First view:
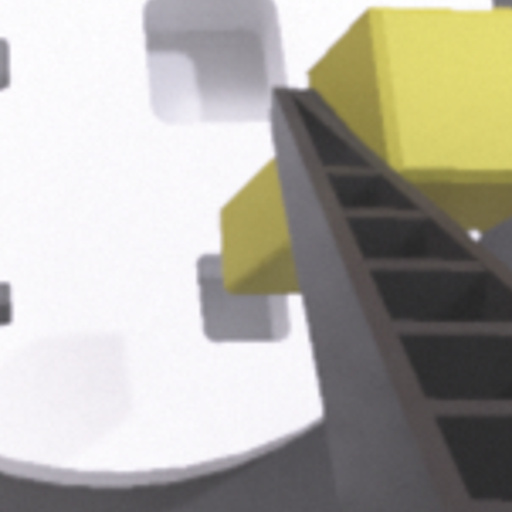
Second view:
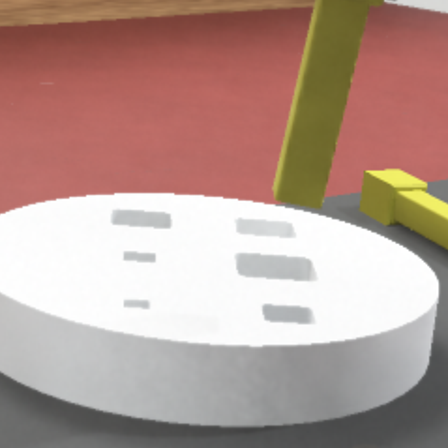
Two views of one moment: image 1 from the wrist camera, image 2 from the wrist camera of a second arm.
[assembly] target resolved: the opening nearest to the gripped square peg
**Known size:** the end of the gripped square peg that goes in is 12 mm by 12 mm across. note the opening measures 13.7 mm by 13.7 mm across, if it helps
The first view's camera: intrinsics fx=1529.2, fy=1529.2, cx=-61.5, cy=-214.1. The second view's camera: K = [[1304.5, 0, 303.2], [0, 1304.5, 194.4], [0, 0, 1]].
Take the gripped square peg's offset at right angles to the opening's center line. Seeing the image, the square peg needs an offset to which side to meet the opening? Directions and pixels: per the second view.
The right
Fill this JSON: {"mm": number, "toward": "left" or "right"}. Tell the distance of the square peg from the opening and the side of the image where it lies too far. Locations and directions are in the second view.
{"mm": 1, "toward": "left"}
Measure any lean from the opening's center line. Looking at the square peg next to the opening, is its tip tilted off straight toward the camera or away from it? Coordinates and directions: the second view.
Its tip is tilted off away from the camera.
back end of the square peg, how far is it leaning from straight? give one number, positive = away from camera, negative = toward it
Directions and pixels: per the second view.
-2°
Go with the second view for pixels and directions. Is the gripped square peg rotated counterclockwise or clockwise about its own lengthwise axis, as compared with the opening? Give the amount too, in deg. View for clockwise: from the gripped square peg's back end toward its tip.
clockwise, 1 deg
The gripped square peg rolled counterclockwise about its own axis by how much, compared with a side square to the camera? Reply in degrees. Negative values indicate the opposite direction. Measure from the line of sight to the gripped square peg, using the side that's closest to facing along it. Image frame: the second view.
8
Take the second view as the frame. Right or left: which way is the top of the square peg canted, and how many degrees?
Right, 6 degrees
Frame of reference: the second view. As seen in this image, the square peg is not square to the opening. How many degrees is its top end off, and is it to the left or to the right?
6 degrees, to the right
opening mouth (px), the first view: [243, 296]
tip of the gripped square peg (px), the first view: [263, 249]
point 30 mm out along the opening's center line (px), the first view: [271, 249]
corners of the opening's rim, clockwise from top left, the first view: [194, 252], [281, 250], [293, 341], [203, 343]
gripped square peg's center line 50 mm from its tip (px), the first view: [380, 159]
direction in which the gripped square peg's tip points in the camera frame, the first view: [-0.07, 0.46, 0.88]
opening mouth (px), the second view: [288, 314]
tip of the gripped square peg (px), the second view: [296, 197]
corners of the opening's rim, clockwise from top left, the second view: [260, 303], [311, 306], [317, 325], [264, 321]
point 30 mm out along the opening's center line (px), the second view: [300, 203]
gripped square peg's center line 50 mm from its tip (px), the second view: [341, 6]
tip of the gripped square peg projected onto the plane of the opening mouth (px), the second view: [283, 314]
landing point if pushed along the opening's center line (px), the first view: [235, 299]
